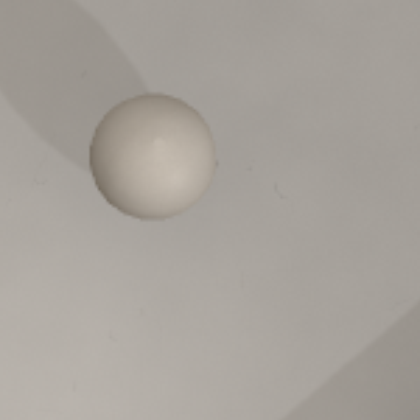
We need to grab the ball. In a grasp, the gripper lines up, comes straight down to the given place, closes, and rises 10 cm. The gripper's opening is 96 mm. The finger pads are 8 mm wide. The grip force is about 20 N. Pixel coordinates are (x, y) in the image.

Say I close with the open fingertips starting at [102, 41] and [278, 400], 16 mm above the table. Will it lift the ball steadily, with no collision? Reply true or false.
true
